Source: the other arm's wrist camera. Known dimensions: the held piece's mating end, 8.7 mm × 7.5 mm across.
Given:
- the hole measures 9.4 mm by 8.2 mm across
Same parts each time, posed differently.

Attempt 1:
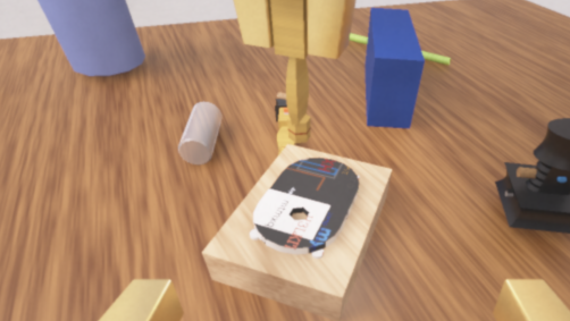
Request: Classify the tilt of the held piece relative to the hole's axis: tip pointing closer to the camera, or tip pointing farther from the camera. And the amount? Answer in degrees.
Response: Closer, 0.1 degrees

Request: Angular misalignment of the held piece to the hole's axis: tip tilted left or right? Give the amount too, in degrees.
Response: Right, 0.1 degrees

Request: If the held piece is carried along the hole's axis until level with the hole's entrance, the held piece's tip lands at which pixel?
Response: [302, 203]

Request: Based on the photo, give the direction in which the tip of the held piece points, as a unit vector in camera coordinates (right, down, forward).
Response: [-0.04, 0.69, 0.73]

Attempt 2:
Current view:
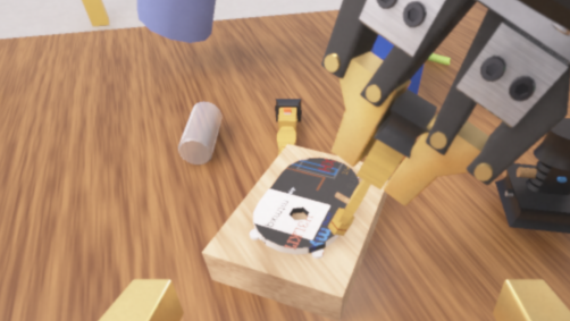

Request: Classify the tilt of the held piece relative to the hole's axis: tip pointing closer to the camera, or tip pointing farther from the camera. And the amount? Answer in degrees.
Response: Farther, 3.5 degrees

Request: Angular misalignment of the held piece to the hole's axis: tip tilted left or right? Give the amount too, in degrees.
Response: Left, 19.9 degrees

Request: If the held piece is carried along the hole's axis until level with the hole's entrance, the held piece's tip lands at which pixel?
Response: [336, 234]

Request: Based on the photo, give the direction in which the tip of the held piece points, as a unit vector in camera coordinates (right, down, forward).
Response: [-0.39, 0.60, 0.70]

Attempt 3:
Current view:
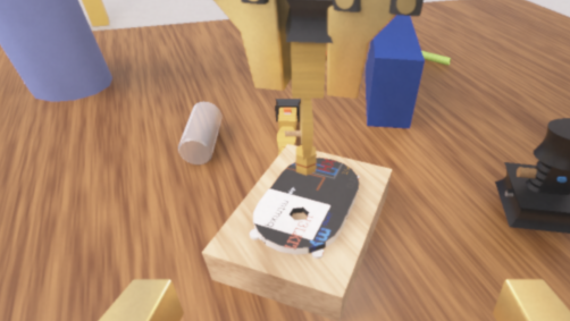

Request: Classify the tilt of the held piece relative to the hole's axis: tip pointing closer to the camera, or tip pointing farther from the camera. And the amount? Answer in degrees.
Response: Farther, 1.2 degrees

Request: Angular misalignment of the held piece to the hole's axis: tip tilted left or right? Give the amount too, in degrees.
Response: Left, 1.7 degrees

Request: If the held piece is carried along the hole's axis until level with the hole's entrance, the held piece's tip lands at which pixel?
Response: [307, 215]

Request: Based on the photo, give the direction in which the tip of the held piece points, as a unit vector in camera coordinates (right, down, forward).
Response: [-0.08, 0.67, 0.74]

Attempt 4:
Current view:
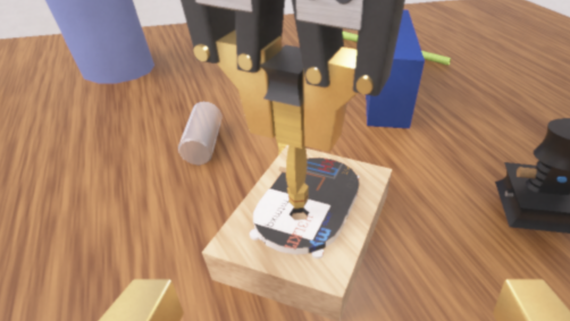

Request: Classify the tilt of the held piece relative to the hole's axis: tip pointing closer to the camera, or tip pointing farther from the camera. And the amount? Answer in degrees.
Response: 0.0 degrees

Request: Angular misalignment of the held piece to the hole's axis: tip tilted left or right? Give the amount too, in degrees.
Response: 0.0 degrees

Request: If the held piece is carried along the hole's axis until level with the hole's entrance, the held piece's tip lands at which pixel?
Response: [299, 213]

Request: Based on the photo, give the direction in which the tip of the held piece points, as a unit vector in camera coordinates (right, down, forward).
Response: [-0.05, 0.68, 0.73]

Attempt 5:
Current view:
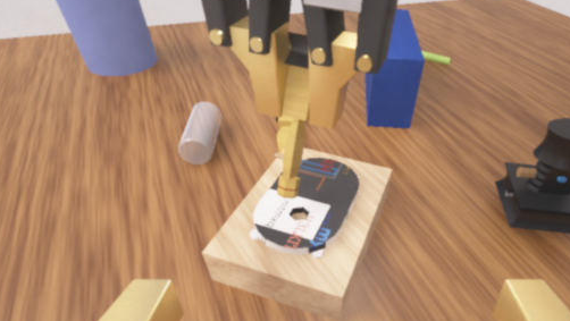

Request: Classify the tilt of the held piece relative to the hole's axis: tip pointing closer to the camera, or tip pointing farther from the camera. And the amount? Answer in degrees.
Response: Closer, 25.2 degrees

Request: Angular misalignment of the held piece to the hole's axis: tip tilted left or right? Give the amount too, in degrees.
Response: Left, 12.2 degrees

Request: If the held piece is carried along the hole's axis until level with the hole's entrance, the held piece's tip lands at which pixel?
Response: [288, 213]

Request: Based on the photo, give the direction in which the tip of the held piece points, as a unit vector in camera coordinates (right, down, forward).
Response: [-0.20, 0.92, 0.34]

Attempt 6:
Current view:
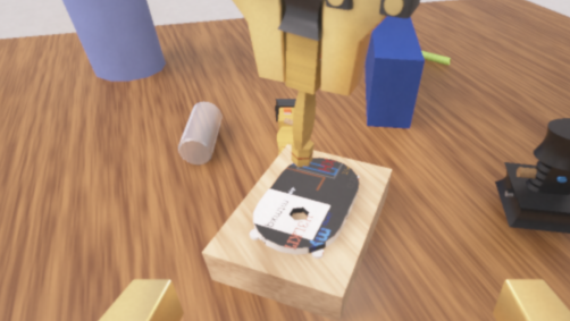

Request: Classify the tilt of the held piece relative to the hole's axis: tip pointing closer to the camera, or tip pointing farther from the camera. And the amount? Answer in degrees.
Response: Farther, 1.9 degrees

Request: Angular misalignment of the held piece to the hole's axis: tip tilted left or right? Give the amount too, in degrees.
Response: Left, 4.5 degrees

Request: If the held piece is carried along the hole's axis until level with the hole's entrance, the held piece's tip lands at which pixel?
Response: [303, 207]

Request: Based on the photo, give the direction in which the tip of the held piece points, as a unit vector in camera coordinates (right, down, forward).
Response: [-0.13, 0.66, 0.74]

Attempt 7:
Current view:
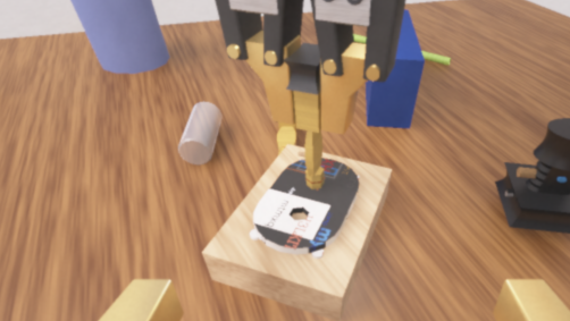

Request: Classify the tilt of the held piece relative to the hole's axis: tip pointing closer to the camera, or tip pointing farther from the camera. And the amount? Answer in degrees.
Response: Closer, 0.7 degrees

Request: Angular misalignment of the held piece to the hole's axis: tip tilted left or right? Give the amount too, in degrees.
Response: Right, 1.9 degrees

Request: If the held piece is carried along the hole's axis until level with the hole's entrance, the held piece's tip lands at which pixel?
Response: [315, 185]

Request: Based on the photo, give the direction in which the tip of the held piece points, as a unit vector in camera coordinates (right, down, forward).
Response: [-0.01, 0.69, 0.72]

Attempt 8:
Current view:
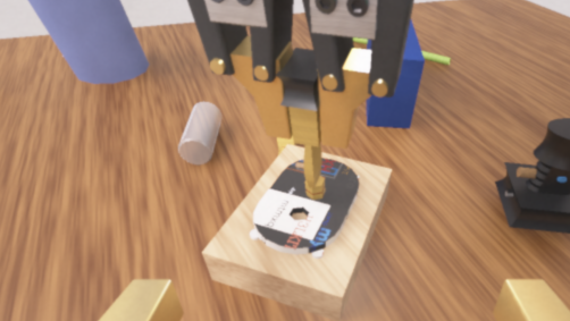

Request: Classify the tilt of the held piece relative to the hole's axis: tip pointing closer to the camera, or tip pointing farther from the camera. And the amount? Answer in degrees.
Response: Farther, 5.2 degrees

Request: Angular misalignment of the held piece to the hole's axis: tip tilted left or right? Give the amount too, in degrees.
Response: Right, 3.7 degrees

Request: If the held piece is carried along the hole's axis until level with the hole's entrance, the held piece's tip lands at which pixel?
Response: [315, 201]

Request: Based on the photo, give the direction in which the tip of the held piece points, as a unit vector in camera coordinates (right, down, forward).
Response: [0.01, 0.61, 0.79]
